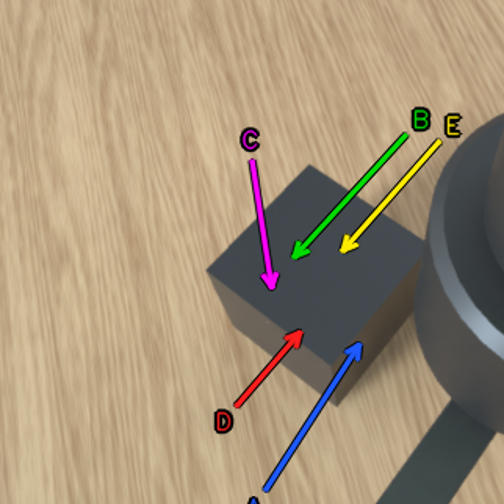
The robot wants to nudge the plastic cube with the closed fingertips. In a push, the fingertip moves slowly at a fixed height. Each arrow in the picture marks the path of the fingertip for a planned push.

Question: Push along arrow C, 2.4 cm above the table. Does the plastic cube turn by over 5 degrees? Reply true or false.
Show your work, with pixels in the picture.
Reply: The push goes from (252, 161) to (271, 287).
In the picture, it goes mostly down.
The center of mass is at (323, 289).
The push's line passes left of the center of mass.
Pushing down, left of the center of mass, turns it counterclockwise.
Answer: true
